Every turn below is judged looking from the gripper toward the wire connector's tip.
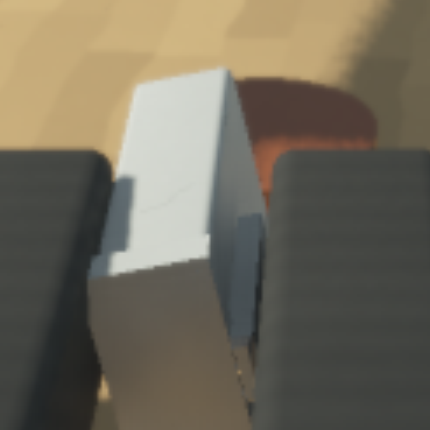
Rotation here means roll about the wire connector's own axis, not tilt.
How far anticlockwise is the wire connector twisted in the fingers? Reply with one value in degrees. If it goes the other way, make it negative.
12
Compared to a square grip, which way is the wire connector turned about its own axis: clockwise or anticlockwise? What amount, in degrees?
Anticlockwise, 12°
